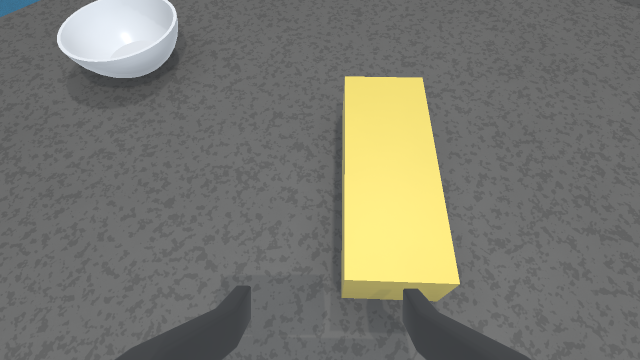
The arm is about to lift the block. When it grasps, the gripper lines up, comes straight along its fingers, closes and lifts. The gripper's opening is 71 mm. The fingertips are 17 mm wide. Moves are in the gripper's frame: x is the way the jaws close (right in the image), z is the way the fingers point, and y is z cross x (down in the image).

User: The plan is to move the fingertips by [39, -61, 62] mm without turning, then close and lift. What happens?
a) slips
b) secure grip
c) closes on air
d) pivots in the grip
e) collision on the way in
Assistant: b

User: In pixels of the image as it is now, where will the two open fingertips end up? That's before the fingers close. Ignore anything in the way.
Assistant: [333, 170] and [444, 171]
